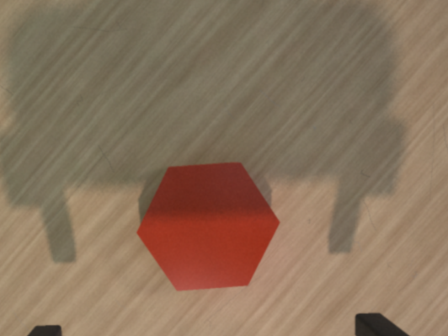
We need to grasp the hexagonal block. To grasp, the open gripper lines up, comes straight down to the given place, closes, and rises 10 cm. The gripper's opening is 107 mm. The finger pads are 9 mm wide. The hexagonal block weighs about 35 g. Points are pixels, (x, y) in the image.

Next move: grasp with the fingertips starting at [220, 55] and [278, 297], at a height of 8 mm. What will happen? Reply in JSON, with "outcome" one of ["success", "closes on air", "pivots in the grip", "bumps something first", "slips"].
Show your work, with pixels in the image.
Way in: clear.
The fingers overlap it by 10 mm from their tips.
They meet a corner or a slope.
That's too steep for friction to hold.
Answer: {"outcome": "slips"}
